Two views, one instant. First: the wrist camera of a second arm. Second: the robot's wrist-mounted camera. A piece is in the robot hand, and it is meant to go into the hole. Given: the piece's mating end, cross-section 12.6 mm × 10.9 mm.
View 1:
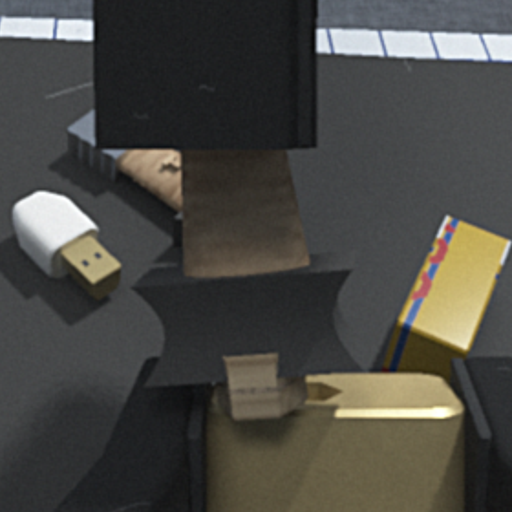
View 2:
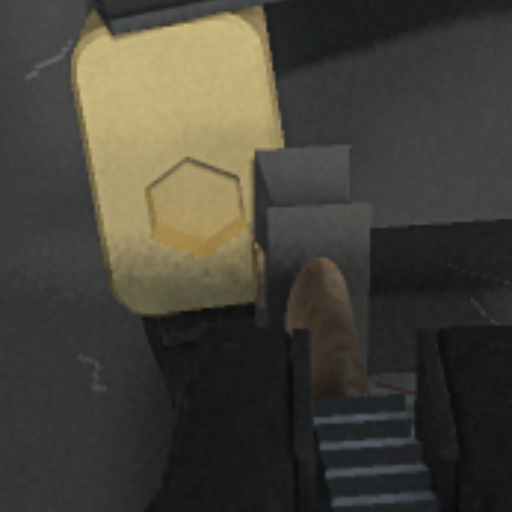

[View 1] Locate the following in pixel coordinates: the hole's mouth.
[300, 391]
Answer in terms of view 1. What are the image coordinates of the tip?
[263, 404]
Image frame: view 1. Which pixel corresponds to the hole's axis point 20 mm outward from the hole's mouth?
[300, 256]
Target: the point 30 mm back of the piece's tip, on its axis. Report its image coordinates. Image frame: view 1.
[237, 188]
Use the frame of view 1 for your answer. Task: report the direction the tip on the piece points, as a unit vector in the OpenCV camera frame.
[0.12, 0.99, 0.09]
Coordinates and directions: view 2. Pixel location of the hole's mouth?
[195, 208]
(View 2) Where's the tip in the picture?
[295, 241]
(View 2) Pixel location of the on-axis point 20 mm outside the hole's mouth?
[186, 281]
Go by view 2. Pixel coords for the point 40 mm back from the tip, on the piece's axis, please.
[349, 451]
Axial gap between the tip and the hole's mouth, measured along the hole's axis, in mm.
1.1 mm
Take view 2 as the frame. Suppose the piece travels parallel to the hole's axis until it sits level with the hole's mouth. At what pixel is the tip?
[295, 237]
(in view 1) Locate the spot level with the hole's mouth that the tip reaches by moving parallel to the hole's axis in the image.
[263, 411]
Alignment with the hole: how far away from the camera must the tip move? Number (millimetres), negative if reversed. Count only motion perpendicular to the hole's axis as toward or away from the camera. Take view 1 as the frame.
11.1
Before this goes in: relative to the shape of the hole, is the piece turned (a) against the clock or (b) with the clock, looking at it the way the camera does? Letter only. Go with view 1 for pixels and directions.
b
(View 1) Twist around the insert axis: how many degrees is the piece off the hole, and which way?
8°, clockwise
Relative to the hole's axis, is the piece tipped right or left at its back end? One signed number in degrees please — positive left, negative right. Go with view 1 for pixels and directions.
7
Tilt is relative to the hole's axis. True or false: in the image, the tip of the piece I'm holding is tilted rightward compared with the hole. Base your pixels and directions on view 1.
True
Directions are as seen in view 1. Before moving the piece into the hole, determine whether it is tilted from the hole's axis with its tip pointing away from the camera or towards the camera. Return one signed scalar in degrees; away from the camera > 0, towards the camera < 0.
6
